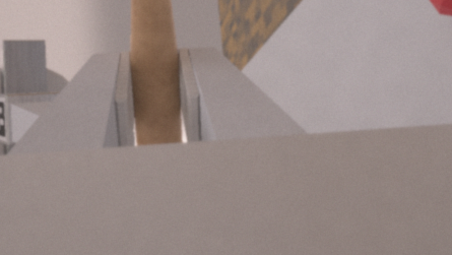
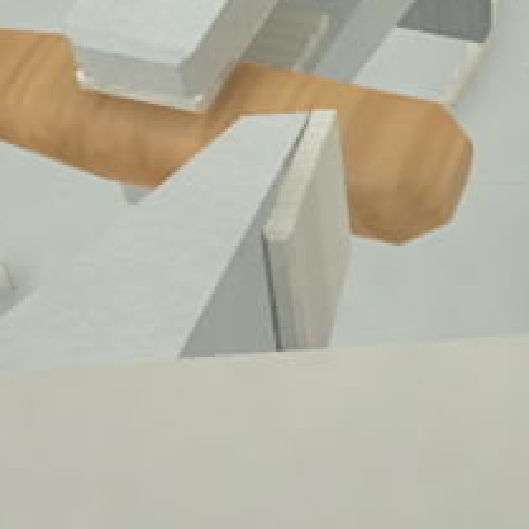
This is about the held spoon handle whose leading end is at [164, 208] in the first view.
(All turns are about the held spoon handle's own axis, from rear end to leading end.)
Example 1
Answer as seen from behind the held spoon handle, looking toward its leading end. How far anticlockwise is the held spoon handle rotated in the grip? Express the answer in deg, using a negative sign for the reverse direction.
-4
